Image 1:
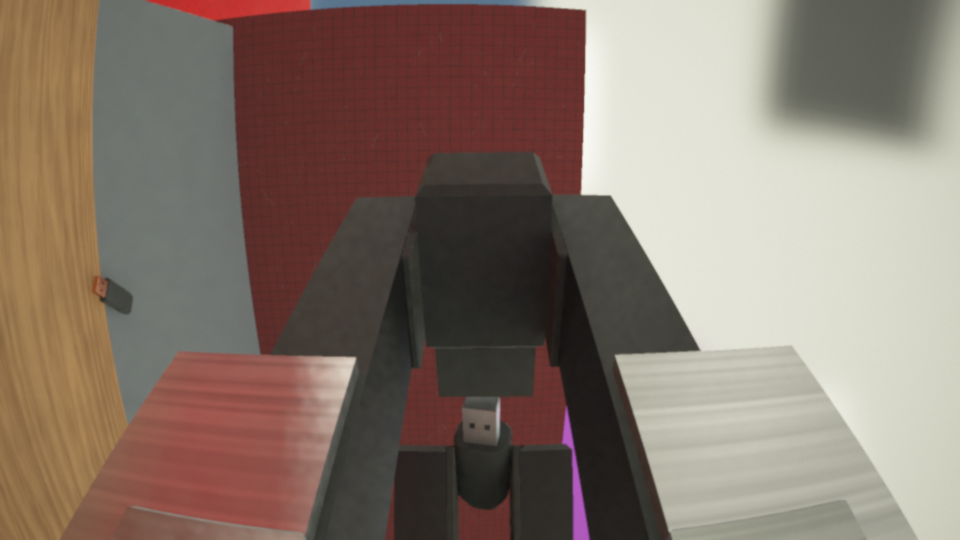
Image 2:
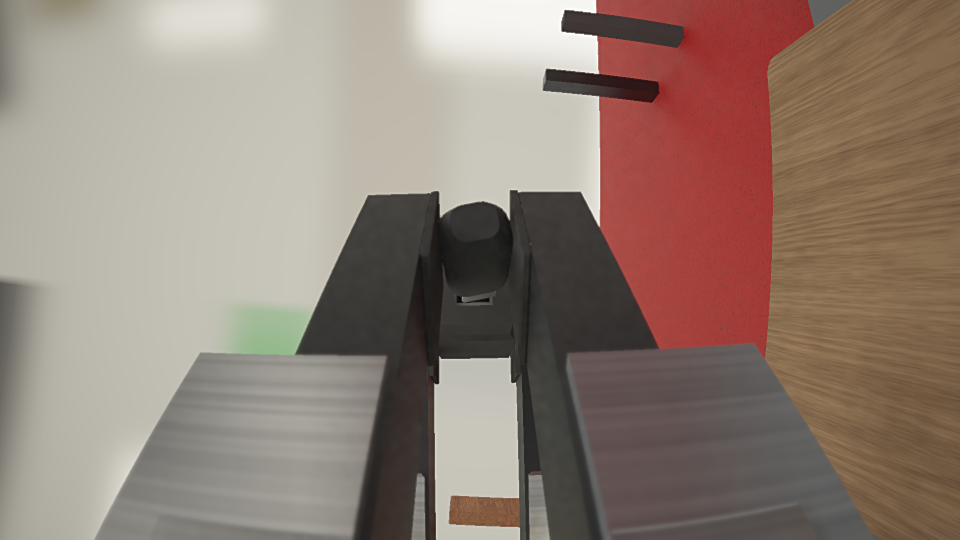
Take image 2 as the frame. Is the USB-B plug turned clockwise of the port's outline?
No.
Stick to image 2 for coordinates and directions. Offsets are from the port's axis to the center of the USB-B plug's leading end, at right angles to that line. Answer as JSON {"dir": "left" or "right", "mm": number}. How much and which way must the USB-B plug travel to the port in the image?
{"dir": "left", "mm": 1}
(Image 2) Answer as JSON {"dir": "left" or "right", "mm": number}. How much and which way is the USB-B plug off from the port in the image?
{"dir": "right", "mm": 1}
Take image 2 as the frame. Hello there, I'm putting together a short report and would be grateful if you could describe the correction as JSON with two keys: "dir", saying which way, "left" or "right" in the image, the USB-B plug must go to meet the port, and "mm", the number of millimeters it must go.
{"dir": "left", "mm": 1}
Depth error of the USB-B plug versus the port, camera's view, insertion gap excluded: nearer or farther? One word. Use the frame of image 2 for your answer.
nearer
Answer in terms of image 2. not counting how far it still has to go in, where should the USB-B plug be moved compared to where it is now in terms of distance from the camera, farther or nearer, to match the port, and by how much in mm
farther, 2 mm
